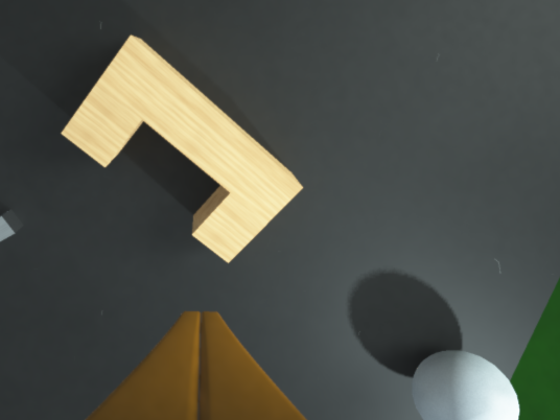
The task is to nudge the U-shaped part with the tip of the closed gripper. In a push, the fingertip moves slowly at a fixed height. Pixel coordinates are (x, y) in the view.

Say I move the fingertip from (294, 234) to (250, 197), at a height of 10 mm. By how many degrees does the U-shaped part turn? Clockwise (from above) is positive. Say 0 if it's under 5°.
0
